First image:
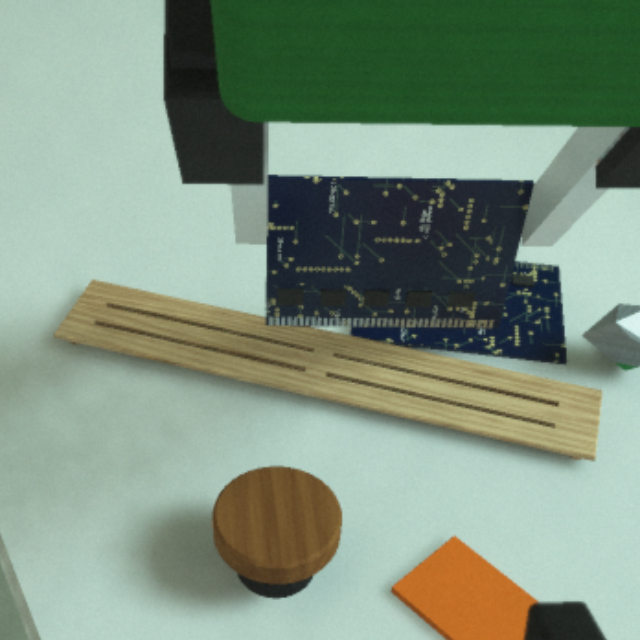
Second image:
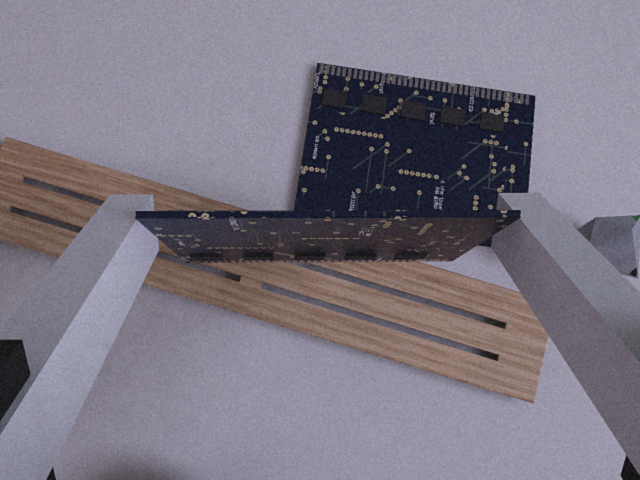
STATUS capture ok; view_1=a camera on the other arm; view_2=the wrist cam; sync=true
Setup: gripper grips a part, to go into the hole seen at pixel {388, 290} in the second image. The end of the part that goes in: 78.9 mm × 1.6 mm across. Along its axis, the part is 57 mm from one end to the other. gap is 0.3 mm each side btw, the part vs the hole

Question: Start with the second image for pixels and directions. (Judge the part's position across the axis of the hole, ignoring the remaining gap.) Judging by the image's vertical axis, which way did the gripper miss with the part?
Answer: Up

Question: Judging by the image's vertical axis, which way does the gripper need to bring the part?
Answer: Down

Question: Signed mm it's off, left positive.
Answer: 22.7 mm

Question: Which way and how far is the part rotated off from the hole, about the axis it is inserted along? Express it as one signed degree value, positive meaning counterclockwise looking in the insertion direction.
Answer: +17°
